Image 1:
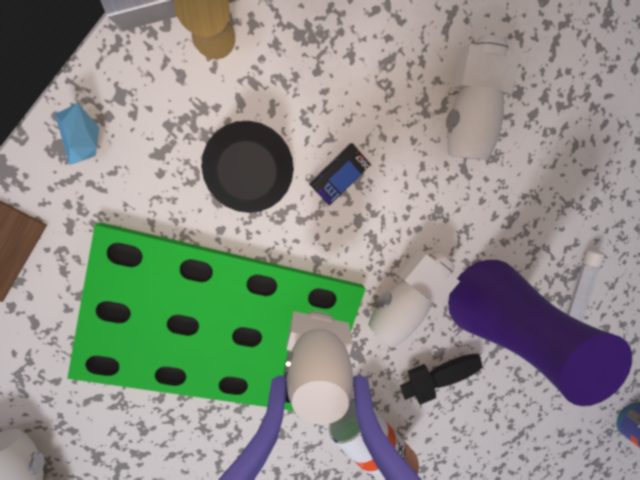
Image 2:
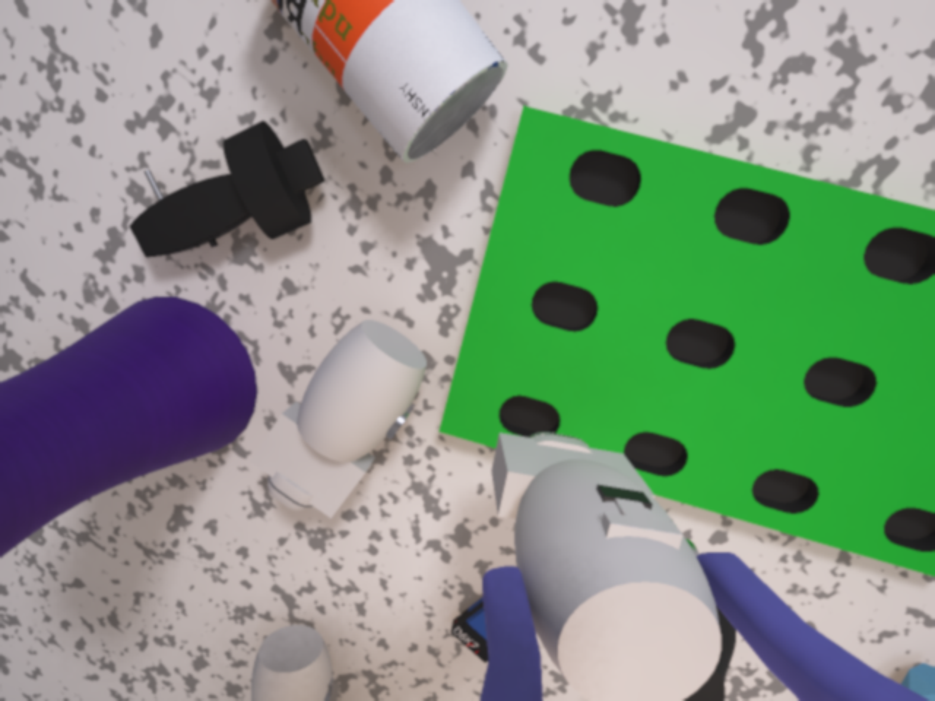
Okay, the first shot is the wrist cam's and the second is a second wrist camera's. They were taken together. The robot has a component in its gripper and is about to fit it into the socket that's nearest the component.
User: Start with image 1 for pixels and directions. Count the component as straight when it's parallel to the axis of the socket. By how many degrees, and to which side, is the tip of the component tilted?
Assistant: 9° to the right
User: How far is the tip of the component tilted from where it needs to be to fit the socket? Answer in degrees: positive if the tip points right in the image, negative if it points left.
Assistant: +9°
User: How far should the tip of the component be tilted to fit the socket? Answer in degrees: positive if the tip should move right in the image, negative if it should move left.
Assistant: -9°
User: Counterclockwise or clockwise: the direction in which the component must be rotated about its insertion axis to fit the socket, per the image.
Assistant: clockwise
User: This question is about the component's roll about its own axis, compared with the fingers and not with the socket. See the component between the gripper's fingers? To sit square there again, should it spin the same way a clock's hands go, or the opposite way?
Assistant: It should spin the opposite way to a clock's hands, by 14°.
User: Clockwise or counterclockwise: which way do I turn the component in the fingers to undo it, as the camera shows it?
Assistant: counterclockwise
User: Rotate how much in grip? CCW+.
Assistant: +14°
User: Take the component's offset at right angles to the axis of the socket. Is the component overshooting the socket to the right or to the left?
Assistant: left
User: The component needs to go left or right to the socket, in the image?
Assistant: Right
